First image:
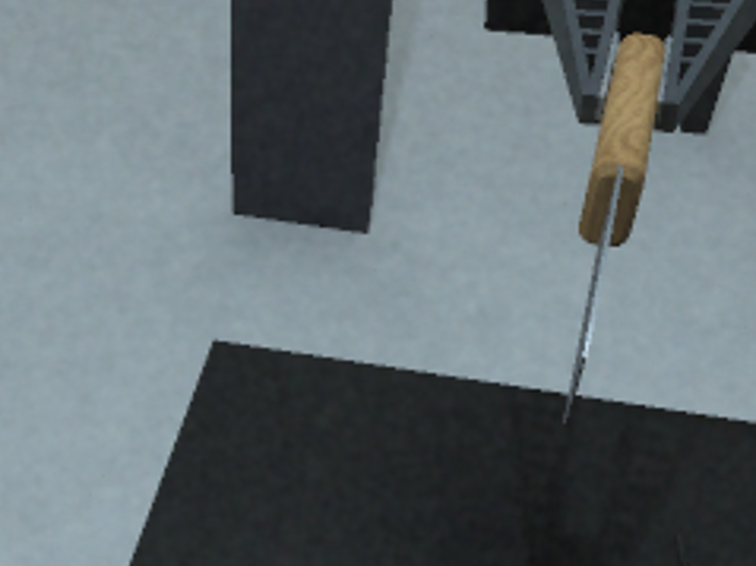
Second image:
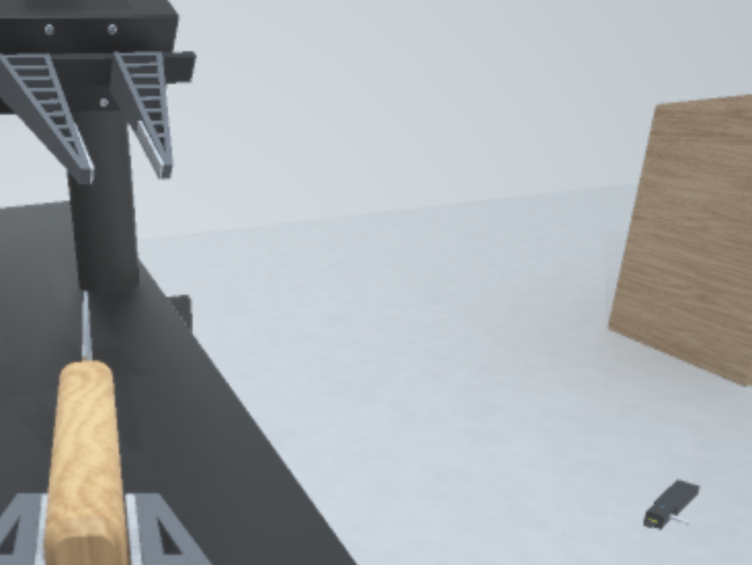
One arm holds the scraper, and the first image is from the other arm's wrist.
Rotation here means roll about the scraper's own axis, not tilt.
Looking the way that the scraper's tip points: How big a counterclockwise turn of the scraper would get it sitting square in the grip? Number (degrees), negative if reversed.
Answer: -4
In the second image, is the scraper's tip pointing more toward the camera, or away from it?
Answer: away
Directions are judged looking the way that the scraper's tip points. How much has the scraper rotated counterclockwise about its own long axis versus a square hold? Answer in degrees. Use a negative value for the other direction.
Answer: 4
